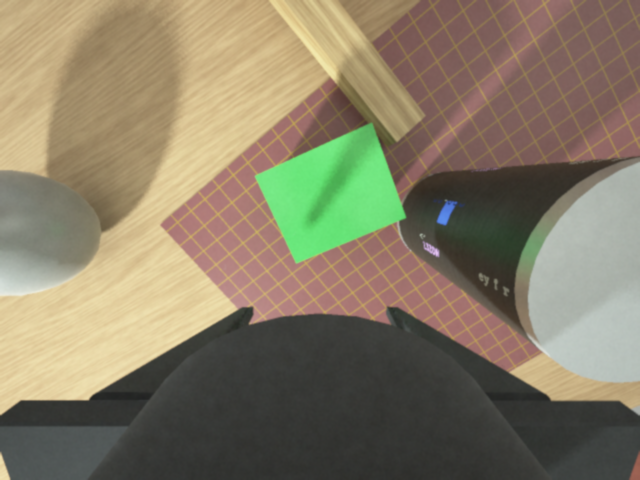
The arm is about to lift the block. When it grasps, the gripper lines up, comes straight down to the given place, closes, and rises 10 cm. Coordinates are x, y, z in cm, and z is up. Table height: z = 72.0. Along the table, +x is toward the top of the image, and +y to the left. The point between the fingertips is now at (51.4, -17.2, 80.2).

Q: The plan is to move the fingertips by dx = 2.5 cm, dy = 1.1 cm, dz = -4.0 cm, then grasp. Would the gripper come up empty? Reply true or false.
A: true

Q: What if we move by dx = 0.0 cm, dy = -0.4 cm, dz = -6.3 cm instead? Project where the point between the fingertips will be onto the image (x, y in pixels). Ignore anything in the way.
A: (325, 265)

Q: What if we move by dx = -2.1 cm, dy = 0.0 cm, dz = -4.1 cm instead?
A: (319, 307)

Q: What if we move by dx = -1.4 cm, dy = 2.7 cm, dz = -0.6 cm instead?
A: (264, 330)
